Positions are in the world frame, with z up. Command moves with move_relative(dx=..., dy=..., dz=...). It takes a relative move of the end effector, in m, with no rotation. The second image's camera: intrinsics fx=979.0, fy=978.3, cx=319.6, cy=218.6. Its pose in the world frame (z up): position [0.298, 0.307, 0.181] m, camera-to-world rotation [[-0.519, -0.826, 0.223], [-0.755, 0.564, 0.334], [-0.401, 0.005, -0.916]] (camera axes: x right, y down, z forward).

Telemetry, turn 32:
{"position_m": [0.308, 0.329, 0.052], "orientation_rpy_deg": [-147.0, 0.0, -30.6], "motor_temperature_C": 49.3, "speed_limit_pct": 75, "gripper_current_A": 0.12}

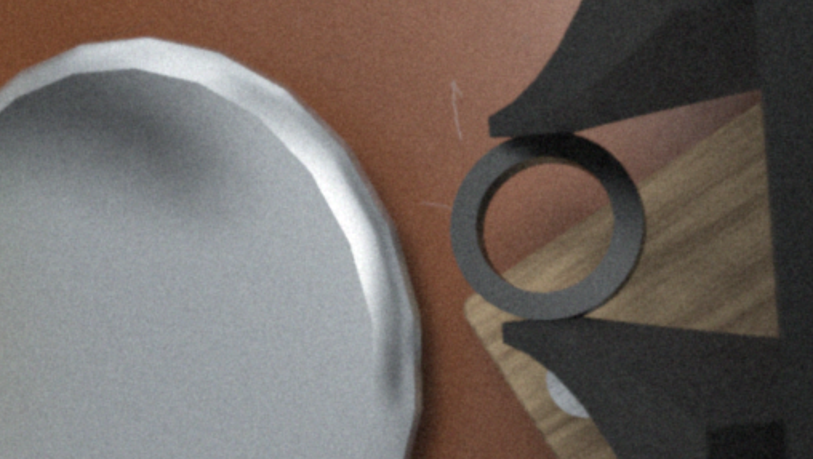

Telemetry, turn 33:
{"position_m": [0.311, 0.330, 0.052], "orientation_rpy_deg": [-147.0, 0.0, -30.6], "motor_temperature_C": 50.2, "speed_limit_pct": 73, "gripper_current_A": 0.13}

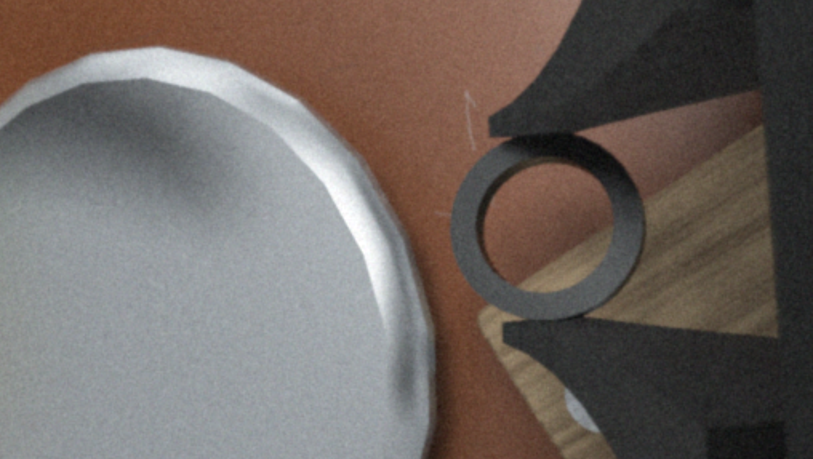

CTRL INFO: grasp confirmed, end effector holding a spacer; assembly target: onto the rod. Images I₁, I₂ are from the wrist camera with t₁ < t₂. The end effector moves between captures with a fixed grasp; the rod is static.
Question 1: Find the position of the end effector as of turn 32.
[0.308, 0.329, 0.052]

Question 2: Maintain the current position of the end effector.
move_relative(dx=0.000, dy=0.000, dz=0.000)

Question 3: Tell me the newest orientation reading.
[-147.0, 0.0, -30.6]
